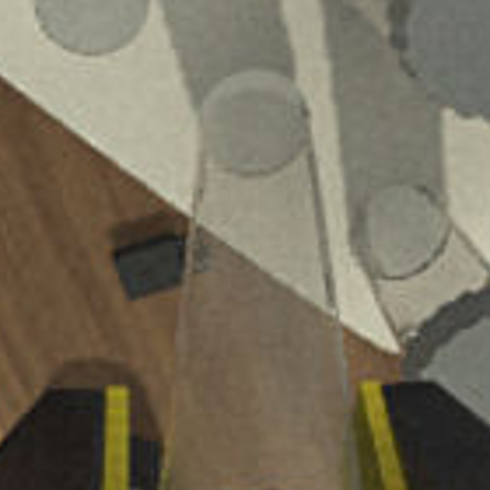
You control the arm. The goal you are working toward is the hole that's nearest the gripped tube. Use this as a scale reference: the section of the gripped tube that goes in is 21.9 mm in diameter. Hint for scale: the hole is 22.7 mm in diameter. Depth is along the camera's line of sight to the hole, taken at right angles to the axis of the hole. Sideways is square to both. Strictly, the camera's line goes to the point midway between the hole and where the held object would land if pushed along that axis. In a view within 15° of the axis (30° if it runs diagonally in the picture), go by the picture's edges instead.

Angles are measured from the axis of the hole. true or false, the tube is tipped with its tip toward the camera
true
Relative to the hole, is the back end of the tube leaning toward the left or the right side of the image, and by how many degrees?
Toward the left side, 8 degrees
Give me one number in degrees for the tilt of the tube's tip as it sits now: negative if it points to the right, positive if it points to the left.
-8°
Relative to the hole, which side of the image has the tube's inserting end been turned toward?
Right
